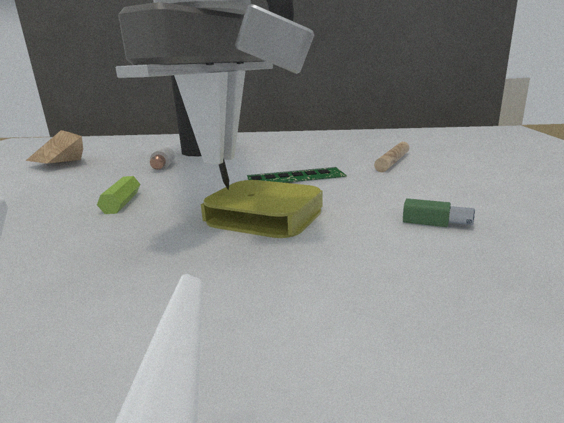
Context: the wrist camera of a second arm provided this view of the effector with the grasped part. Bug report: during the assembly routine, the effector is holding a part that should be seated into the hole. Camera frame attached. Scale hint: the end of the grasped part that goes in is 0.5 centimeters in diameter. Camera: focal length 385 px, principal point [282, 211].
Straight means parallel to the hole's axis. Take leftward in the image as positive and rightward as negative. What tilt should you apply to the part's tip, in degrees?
8°
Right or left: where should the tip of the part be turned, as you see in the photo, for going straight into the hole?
left
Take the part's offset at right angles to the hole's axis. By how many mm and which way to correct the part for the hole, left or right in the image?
16.7 mm right
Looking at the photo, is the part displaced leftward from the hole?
Yes
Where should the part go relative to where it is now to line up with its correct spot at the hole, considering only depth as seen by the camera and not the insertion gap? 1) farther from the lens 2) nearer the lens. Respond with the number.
2
